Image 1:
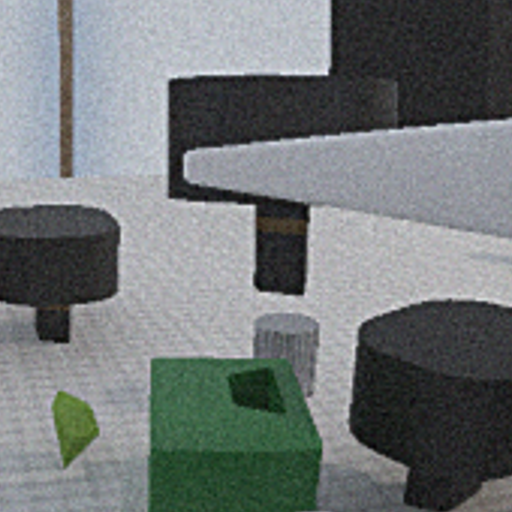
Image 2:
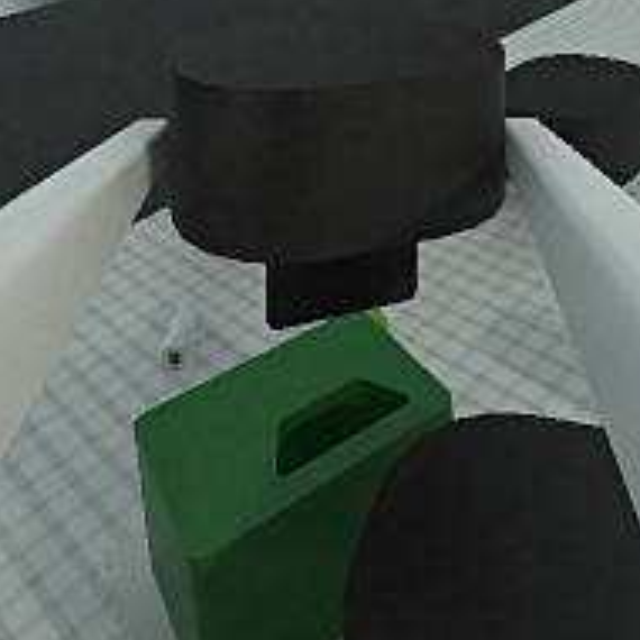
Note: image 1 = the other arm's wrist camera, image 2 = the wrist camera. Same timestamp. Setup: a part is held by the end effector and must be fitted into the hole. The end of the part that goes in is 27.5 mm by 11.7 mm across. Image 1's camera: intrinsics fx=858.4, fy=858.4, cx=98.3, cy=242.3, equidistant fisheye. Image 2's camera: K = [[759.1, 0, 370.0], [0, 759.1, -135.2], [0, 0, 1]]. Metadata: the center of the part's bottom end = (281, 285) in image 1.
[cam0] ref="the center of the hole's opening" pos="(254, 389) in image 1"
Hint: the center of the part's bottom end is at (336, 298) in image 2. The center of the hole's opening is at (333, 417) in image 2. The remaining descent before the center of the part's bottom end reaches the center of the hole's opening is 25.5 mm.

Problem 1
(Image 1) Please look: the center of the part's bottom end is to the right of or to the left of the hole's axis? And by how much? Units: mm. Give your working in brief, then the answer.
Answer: Tip at (281, 285), hole at (254, 389)
Gap along the axis ≈ 25.5 mm
Pushed straight in, it lands at (274, 388)
Its miss has a component of 19.4 px right
Scale that way ≈ 4.2 px/mm
Offset = 19.4 / 4.2 = 4.6 mm
Answer: Right, 4.6 mm
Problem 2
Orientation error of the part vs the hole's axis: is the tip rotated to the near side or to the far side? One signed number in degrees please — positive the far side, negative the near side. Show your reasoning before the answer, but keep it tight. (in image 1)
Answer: If it were straight, the part would be seen about 74° from end-on
It's seen about 80° from end-on
Its tail end leans 80 - 74 = 6° to the far side, so its tip points to the near side
Answer: -6
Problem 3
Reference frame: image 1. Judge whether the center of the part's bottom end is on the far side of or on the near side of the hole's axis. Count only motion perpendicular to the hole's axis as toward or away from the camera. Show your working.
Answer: Image 1: tip at (281, 285), hole at (254, 389)
Image 2: tip at (336, 298), hole at (333, 417)
Let g be the gap along the axis, d the offset away from image 1's camera, and s the offset to the right in image 1
s ≈ 4.6 mm
In image 1 it looks 24.0 mm out along the axis: 0.92 g + 0.39 d = 24.0
In image 2 it looks 2.7 mm across the axis (right is positive): 0.96 d + 0.28 s = 2.7
Solving: g = 25.5 mm, d = 1.5 mm
Answer: Far side
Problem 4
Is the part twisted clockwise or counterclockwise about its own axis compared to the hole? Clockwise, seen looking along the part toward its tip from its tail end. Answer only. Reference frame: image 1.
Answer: Clockwise
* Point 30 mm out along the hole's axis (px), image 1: (262, 267)
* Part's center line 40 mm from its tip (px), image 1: (283, 108)
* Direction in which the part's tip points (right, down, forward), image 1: [0.00, 0.99, 0.12]
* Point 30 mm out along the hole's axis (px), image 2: (317, 263)
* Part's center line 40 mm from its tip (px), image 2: (334, 75)
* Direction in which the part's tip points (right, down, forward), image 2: [0.01, 1.00, 0.00]
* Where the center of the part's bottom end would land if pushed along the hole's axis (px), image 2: (350, 431)
